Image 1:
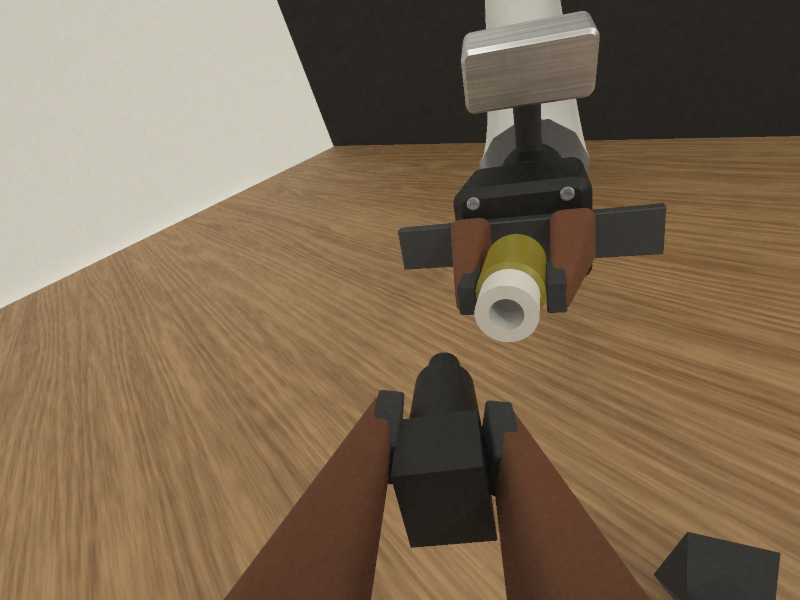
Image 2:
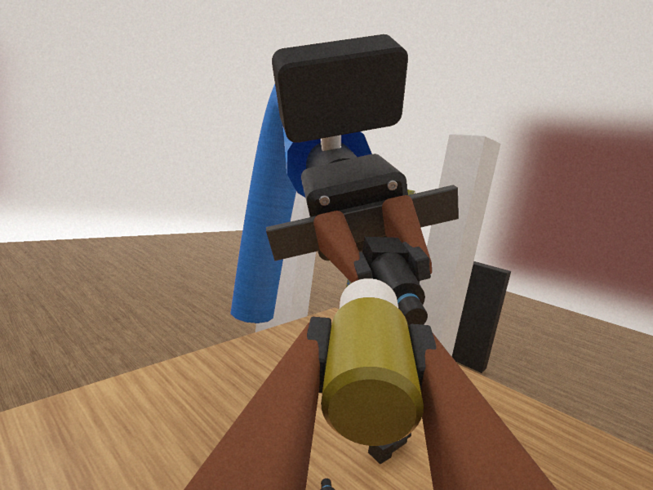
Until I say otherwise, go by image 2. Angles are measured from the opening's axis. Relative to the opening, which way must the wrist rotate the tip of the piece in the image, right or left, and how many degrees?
Left, 11.3 degrees
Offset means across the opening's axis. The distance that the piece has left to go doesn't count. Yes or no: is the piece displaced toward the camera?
No
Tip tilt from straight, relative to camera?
5.7° away from the camera.
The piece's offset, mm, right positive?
13.1 mm
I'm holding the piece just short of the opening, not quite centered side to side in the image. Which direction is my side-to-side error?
Rightward.
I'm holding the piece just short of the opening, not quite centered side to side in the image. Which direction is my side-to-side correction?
Leftward.
